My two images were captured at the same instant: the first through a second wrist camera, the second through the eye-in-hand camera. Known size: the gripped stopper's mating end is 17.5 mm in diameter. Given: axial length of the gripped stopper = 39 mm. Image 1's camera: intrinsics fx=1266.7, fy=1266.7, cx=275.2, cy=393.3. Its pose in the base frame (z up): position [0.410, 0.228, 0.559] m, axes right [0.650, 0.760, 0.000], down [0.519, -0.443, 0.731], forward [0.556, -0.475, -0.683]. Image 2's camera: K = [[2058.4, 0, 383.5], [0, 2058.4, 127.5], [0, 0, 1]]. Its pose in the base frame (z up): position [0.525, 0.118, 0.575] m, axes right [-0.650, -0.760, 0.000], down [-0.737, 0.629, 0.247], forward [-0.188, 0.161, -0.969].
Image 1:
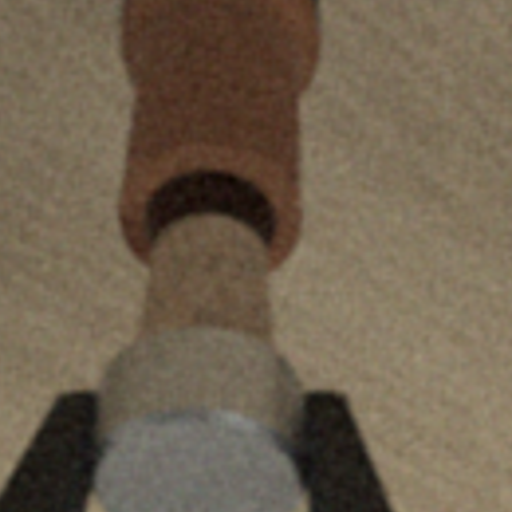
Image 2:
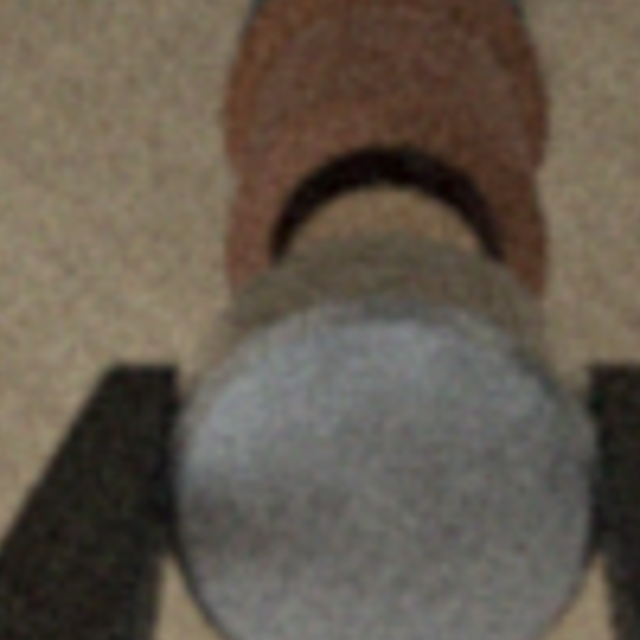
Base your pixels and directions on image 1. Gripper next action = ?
It's lined up and straight, so push it straight in.

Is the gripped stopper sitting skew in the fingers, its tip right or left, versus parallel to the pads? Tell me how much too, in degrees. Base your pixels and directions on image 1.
0°
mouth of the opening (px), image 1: (210, 223)
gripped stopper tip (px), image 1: (209, 259)
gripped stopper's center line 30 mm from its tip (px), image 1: (200, 430)
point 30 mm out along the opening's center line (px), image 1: (201, 384)
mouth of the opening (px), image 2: (386, 258)
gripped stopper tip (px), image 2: (384, 288)
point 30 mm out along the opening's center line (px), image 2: (387, 407)
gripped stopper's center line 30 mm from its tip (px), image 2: (384, 452)
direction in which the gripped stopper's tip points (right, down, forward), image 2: [0.00, -0.25, 0.97]
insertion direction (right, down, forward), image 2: [0.00, -0.25, 0.97]
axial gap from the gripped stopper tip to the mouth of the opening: 7.3 mm
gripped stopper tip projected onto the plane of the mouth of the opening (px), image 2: (384, 257)
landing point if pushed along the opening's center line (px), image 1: (211, 224)

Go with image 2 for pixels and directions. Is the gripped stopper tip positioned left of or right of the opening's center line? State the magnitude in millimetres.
left, 0.2 mm

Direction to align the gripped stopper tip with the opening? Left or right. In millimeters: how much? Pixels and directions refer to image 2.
right, 0.2 mm
